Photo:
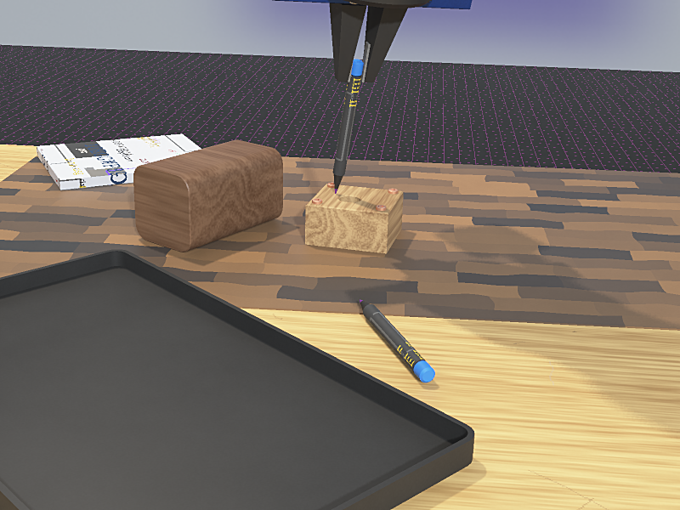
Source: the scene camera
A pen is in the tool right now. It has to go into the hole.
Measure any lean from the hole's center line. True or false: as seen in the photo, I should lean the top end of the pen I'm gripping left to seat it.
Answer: True

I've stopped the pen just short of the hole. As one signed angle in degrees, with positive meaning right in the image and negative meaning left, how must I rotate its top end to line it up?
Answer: -7°

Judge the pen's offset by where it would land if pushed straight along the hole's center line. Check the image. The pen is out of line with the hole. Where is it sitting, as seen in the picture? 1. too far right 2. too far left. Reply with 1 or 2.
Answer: 2

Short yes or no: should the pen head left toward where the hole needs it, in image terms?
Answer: No

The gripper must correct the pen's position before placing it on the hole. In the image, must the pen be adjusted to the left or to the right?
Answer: To the right

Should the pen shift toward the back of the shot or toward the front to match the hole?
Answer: Toward the front

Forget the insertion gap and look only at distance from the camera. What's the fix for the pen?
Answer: Move it toward the camera.

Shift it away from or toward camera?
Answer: Toward

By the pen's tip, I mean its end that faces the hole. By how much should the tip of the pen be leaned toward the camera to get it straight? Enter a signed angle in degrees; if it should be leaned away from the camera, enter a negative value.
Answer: 10°

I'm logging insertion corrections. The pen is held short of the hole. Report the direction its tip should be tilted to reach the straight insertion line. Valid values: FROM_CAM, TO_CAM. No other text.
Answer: TO_CAM
